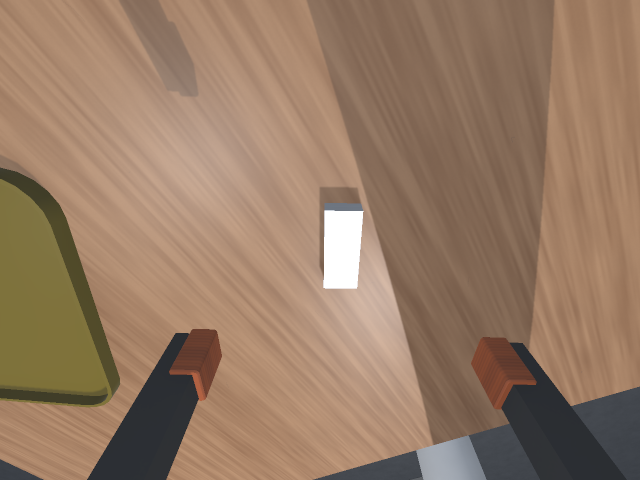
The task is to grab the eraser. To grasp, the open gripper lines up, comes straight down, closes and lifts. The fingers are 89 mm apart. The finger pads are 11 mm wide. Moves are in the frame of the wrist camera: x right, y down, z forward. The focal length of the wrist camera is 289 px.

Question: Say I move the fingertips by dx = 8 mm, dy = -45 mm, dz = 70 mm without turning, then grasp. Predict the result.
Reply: It's held firmly, and lifts cleanly.

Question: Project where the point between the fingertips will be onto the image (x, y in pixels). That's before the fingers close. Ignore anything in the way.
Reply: (349, 227)

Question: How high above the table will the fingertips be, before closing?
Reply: 9 mm

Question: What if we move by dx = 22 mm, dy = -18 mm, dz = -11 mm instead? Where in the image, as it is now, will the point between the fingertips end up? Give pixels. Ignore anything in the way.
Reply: (419, 303)

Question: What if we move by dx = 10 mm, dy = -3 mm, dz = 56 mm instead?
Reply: (356, 303)

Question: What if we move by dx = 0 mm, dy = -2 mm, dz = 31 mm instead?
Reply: (340, 317)

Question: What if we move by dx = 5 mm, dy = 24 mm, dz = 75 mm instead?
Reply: (343, 340)

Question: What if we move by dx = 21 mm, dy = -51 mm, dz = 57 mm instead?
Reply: (374, 214)

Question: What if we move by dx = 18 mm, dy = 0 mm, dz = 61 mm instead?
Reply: (369, 306)

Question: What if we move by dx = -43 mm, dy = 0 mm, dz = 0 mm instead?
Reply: (223, 347)

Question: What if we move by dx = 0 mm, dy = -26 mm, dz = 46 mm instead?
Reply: (338, 263)
